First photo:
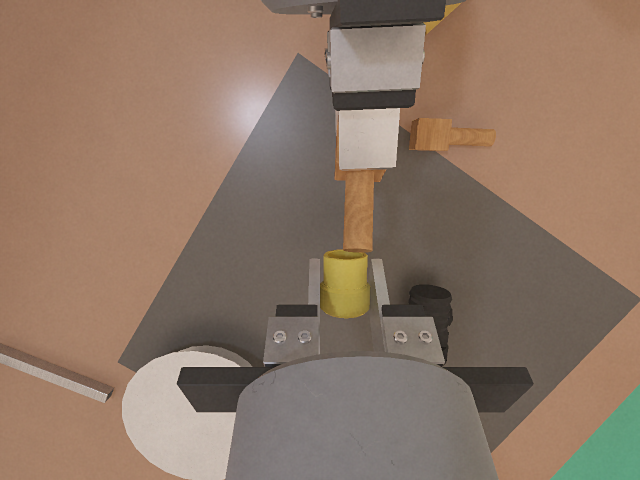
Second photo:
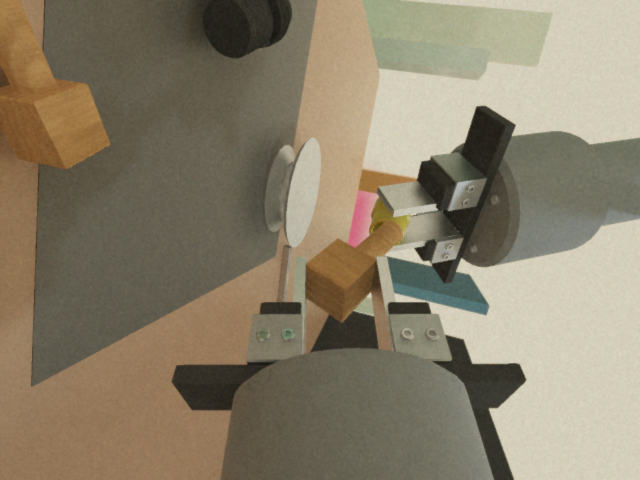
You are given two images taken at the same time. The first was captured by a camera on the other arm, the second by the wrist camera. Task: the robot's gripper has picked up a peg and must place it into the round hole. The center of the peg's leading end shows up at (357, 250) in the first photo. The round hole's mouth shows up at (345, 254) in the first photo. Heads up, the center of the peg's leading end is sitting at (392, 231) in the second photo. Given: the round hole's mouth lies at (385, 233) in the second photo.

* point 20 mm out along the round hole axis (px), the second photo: (378, 260)
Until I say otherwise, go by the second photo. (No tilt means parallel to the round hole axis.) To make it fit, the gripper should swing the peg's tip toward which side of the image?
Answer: Left
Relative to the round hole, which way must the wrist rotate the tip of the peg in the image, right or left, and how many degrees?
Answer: Left, 22 degrees
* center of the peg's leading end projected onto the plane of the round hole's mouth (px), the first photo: (357, 256)
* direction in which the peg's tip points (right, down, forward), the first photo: [-0.05, 0.99, -0.16]
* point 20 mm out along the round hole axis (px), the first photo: (346, 205)
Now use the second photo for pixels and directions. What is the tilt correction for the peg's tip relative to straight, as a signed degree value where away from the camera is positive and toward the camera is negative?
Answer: -2°
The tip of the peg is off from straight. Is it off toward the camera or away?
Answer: away
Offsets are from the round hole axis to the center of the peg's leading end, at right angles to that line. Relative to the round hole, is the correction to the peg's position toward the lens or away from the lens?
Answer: Away from the lens
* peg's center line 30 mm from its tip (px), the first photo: (359, 179)
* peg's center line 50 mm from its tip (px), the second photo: (330, 287)
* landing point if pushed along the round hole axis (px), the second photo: (393, 228)
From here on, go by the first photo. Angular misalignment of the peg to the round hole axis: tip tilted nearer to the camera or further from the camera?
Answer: nearer
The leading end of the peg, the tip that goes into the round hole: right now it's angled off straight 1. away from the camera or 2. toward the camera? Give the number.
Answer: 2
